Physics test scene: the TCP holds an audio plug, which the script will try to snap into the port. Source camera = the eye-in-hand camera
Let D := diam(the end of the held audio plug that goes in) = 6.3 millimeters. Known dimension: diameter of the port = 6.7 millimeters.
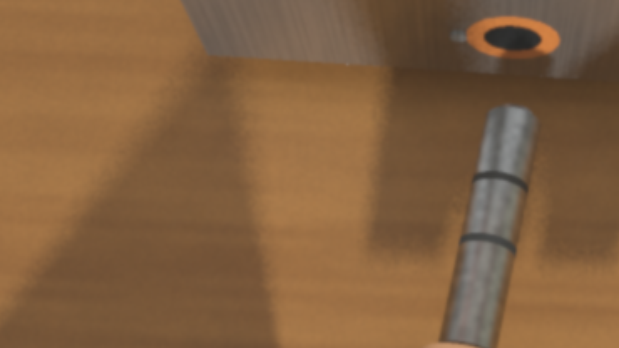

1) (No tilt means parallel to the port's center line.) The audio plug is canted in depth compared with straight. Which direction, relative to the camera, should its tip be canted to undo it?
Toward the camera
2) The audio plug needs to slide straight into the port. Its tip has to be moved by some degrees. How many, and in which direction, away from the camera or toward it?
9 degrees, toward the camera.
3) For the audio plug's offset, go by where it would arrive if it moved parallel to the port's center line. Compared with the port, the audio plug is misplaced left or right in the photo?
Right
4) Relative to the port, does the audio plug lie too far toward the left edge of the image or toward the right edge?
It lies too far toward the right edge.
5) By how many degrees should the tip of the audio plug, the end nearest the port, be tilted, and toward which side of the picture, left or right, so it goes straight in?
7° to the left
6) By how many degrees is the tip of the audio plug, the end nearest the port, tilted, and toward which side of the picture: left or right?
7° to the right
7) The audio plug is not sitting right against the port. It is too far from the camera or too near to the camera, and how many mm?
Too far from the camera, by 0.8 mm.
